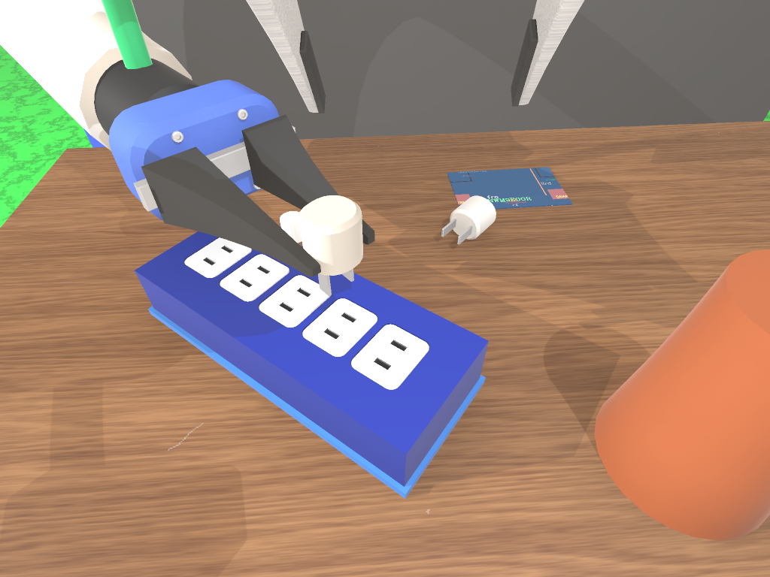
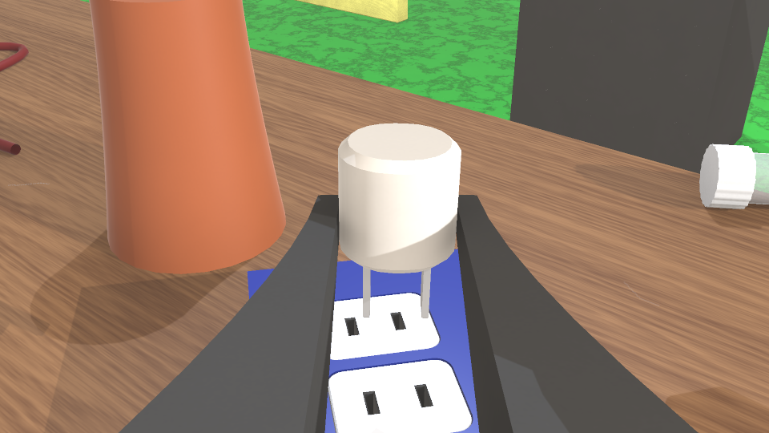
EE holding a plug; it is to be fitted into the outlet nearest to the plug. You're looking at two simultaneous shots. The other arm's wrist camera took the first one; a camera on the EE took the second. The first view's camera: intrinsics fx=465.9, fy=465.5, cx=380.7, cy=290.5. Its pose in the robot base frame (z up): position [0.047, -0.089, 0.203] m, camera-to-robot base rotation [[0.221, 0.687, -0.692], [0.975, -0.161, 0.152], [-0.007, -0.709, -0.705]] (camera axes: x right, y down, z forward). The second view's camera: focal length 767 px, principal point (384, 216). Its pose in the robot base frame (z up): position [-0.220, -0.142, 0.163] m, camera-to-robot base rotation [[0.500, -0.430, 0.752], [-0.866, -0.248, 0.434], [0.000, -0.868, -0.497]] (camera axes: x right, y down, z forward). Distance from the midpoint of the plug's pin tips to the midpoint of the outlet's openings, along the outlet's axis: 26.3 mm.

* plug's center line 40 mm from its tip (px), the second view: (399, 142)
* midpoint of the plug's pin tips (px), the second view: (395, 310)
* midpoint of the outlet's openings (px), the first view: (340, 325)

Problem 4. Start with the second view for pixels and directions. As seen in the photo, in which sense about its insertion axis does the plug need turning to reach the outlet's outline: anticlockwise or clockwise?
anticlockwise

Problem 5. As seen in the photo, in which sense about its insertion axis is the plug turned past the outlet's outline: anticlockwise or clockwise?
clockwise
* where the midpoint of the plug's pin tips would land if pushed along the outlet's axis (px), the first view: (341, 324)
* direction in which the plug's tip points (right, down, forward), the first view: [0.00, 0.69, 0.73]
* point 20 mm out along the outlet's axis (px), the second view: (398, 332)
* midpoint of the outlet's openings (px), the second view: (397, 399)
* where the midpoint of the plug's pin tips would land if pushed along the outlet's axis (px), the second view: (394, 399)

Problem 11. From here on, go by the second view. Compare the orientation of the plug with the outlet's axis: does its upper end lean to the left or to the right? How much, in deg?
right, 1°
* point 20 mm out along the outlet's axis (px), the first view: (337, 296)

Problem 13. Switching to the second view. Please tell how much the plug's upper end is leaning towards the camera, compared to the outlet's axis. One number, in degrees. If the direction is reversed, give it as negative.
-1

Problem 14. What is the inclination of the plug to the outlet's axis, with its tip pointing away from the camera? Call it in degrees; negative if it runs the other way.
-1
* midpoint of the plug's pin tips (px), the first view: (337, 285)

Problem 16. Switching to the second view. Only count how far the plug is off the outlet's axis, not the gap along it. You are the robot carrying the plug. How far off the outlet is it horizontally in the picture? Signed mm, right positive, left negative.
-0.7 mm

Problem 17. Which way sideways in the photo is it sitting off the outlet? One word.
left
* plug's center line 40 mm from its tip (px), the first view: (329, 211)
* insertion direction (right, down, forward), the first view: [0.01, 0.71, 0.71]

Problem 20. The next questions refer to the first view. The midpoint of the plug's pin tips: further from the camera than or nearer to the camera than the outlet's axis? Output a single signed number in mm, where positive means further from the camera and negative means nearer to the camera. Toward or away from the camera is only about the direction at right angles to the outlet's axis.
0.6

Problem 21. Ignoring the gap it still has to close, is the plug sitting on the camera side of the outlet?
No

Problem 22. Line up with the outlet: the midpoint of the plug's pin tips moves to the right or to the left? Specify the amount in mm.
left, 0.4 mm
